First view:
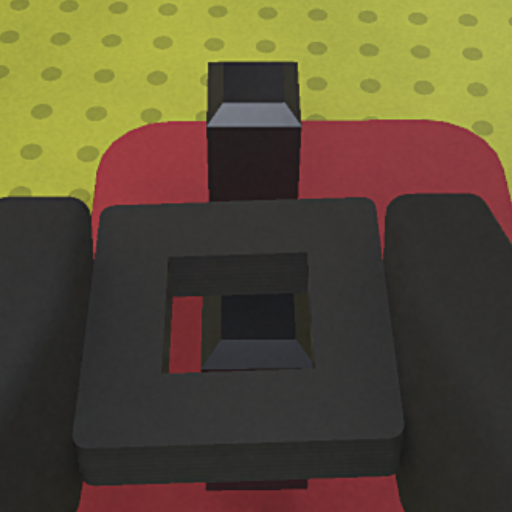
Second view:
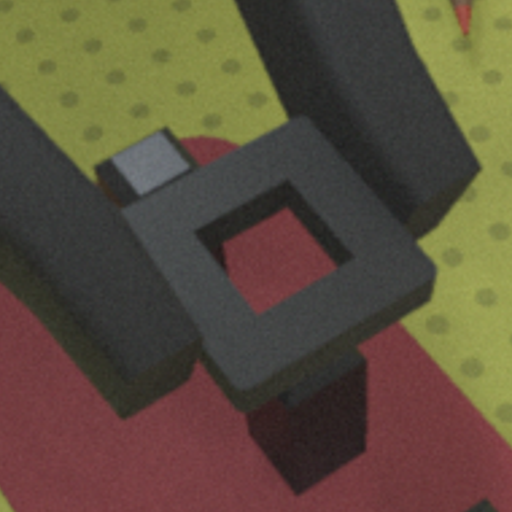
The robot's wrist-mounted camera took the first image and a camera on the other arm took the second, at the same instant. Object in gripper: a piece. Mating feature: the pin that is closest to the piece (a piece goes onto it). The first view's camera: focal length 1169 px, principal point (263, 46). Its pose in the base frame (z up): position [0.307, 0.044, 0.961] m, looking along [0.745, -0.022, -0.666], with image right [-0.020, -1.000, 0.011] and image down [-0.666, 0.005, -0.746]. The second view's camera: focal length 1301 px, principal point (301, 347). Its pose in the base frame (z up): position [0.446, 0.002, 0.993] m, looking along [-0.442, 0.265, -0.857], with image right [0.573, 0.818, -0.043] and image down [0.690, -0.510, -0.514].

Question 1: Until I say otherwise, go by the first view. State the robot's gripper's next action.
Tilt the piece's upper end 2 degrees right and 4 degrees to the near side, pivoting on its leading end. Shift the piece 2 mm right and 8 mm to the far side. Then guide it straight on.

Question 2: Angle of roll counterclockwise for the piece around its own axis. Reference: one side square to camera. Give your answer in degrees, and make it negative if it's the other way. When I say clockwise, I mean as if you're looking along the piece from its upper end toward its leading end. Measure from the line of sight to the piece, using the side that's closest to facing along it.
-3
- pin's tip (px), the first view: (257, 308)
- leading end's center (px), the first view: (240, 350)
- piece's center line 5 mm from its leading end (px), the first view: (238, 316)
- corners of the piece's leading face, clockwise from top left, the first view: (107, 245), (372, 236), (402, 477), (79, 488)
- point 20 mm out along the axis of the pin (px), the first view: (259, 175)
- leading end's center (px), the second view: (273, 272)
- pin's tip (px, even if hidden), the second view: (298, 341)
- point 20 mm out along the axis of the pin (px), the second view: (290, 242)
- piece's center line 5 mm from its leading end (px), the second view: (273, 248)
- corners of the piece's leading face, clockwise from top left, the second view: (111, 246), (301, 143), (437, 299), (240, 418)
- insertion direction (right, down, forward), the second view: [0.04, 0.51, 0.86]
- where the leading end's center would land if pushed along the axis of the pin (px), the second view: (275, 290)
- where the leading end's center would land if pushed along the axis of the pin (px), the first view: (240, 373)
